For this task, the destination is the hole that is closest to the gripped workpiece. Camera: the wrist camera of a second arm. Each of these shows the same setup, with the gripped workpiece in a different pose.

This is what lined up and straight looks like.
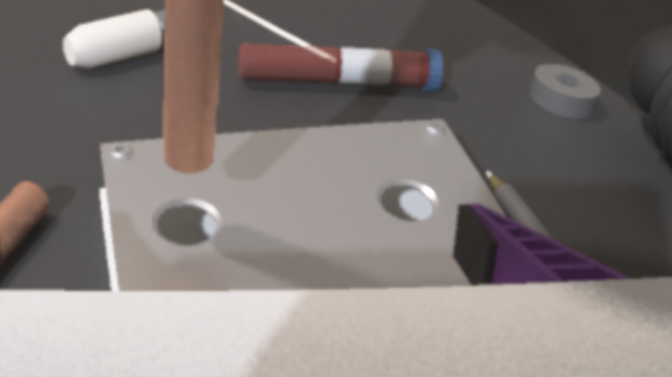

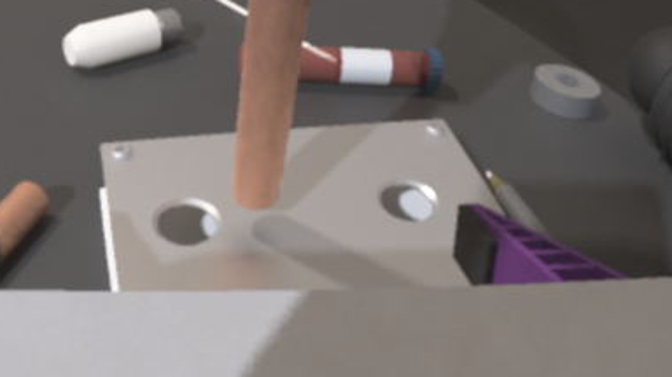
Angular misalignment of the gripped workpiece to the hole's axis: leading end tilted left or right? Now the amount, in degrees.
0.0°
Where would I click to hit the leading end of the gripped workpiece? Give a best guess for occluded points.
[254, 195]
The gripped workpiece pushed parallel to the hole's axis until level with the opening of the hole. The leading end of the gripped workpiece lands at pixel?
[252, 220]

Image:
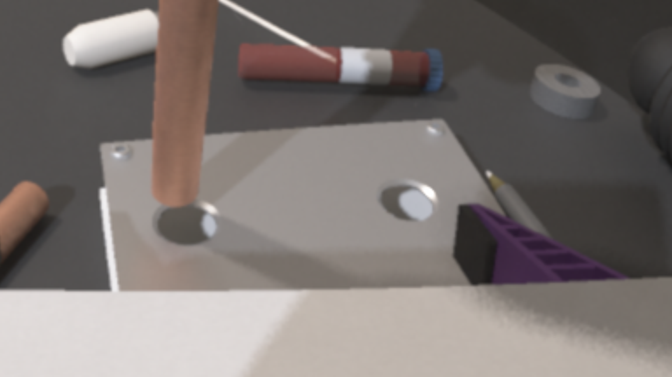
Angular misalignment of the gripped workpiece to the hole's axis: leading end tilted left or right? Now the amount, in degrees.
2.1° left
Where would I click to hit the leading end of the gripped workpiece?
[174, 192]
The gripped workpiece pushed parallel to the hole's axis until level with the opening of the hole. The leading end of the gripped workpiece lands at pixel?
[174, 213]

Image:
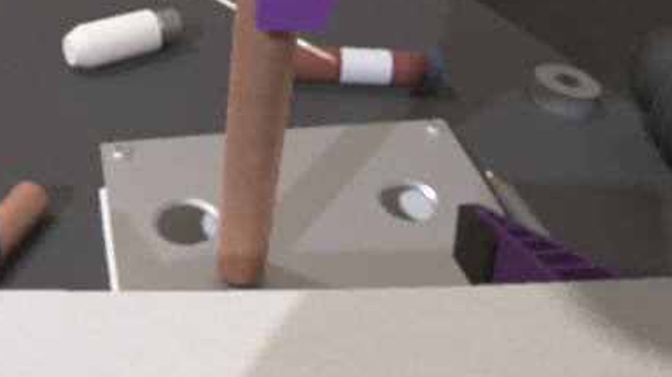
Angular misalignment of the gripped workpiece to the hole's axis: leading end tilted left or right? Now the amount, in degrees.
0.0°
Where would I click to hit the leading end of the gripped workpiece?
[240, 269]
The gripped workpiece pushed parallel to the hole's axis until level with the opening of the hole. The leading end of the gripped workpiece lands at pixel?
[240, 270]

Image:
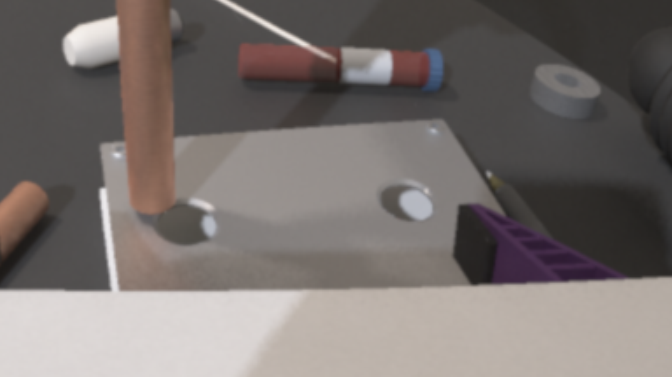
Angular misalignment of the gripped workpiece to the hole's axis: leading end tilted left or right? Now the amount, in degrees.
2.4° right
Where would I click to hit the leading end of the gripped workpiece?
[152, 204]
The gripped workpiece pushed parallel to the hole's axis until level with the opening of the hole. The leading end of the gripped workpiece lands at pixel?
[152, 209]

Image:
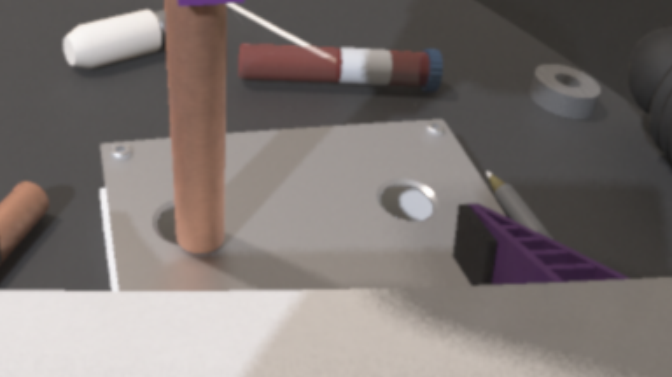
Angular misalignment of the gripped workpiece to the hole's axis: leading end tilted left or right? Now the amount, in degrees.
3.0° right
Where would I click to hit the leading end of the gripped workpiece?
[200, 239]
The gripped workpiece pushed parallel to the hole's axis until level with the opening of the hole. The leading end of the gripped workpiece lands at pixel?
[200, 240]

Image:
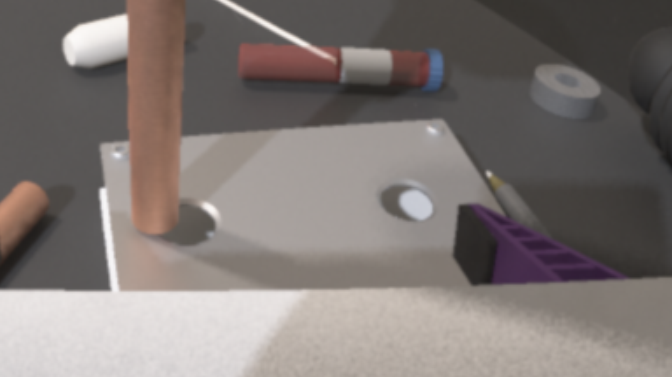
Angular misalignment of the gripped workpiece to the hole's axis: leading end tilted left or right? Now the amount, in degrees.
0.2° left
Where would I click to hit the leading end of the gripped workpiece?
[155, 221]
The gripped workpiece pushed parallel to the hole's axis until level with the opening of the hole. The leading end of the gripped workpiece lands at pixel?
[155, 222]

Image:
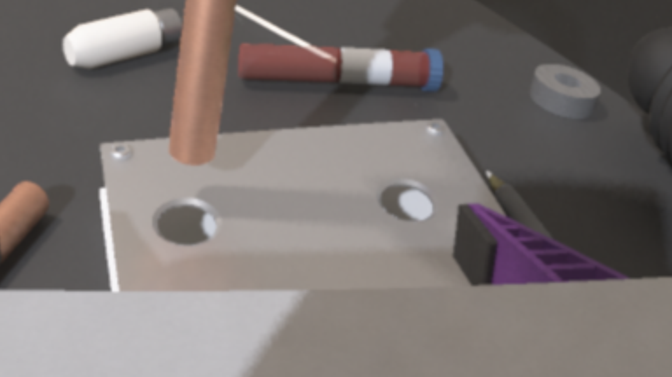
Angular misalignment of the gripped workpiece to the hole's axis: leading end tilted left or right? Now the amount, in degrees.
4.6° left
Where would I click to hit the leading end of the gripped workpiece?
[191, 158]
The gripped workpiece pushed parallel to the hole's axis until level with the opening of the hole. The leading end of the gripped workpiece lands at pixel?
[189, 191]
